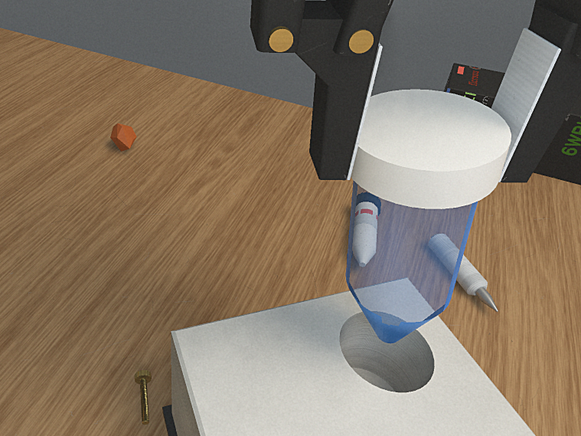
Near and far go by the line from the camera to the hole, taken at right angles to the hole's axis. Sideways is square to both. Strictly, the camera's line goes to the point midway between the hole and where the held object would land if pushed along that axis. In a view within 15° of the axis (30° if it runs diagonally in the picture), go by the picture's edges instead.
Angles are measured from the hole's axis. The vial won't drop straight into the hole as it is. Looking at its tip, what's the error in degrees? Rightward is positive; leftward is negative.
+7°
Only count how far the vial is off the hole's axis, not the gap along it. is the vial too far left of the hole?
yes
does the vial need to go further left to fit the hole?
no
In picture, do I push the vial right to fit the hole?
Yes
